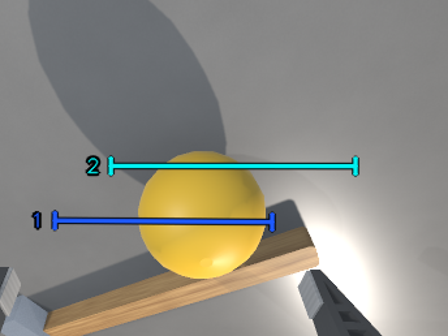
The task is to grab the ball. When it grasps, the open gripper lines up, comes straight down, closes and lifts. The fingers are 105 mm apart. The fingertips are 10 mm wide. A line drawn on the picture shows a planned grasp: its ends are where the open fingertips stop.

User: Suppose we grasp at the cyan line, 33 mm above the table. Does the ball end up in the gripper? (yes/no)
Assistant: no
